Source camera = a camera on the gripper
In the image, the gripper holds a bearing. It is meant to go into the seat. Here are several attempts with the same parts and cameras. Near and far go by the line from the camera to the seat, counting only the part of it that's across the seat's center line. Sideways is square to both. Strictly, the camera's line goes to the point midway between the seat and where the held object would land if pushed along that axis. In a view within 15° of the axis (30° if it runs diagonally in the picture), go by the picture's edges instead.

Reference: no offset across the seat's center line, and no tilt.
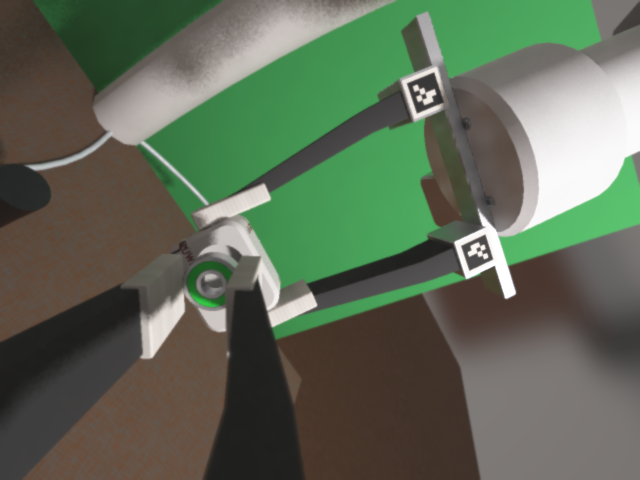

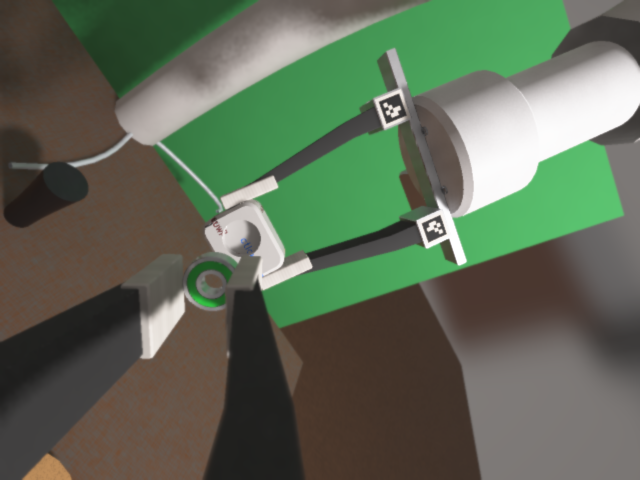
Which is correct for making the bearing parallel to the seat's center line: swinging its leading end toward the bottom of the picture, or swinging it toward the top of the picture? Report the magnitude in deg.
0°
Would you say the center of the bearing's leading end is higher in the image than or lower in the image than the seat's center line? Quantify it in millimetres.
0.0 mm
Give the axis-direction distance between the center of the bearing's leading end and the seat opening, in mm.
61.8

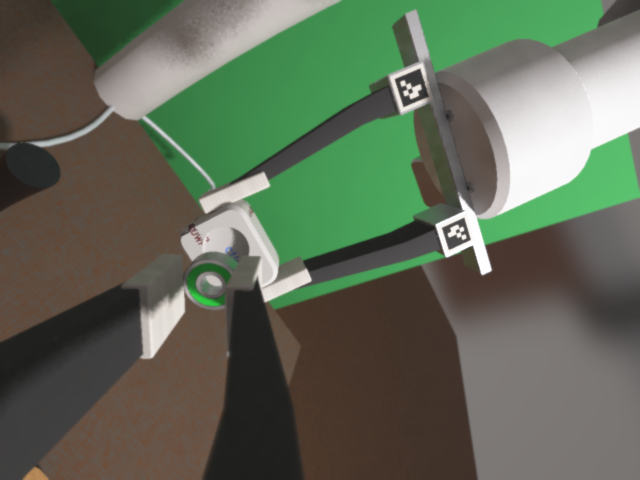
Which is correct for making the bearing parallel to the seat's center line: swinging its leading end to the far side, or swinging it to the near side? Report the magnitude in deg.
5° to the far side
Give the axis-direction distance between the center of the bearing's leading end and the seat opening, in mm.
29.1

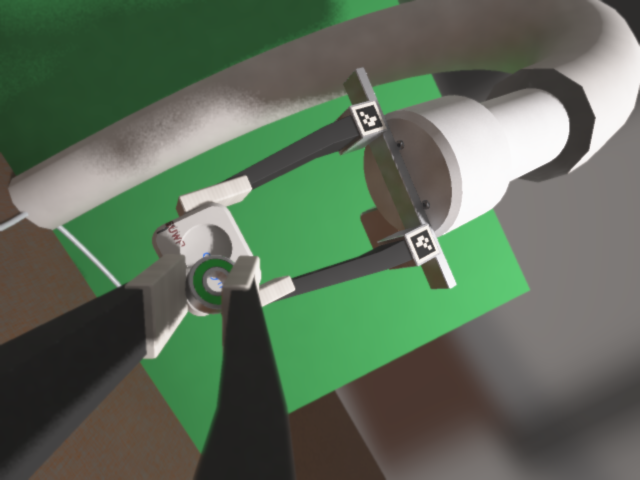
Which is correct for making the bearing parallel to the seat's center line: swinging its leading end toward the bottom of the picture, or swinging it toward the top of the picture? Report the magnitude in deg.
20° up
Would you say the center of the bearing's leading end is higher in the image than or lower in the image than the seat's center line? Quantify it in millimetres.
14.3 mm lower
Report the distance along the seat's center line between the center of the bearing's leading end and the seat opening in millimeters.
Hard to tell from nearly end-on: probably 12 to 28 mm. A side view would help.

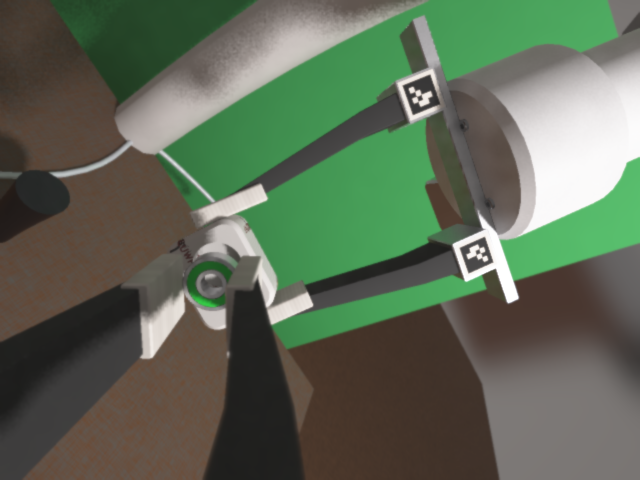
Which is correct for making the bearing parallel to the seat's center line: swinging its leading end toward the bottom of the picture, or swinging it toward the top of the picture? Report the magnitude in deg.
2° down
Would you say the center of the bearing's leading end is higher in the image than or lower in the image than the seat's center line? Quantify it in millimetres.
0.2 mm lower
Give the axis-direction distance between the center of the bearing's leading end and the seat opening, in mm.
13.0

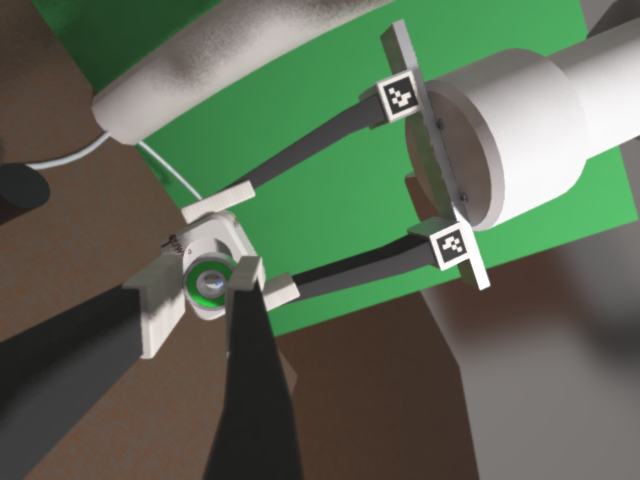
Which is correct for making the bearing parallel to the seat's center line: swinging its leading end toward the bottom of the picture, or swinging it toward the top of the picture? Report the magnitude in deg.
1° up
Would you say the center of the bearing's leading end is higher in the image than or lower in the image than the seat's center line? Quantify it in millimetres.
0.6 mm lower
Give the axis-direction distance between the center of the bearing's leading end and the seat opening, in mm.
20.1

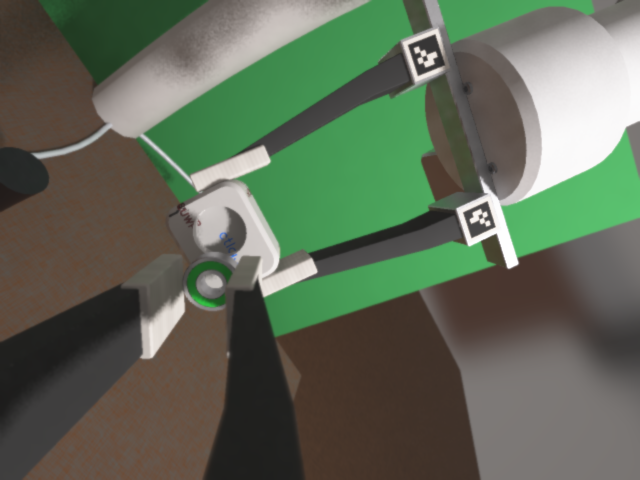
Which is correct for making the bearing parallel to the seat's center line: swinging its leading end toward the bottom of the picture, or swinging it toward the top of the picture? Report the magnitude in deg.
1° down
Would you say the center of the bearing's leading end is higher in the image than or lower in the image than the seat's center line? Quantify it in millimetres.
14.1 mm lower
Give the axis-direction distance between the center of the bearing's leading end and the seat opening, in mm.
10.7

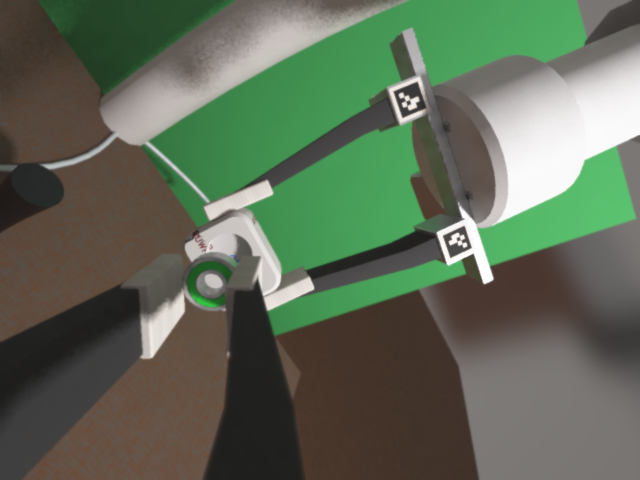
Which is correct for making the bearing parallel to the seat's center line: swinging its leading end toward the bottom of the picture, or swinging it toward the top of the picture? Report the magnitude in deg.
0°
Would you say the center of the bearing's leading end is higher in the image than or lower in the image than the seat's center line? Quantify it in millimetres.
0.1 mm lower
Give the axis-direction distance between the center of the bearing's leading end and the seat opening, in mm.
29.1
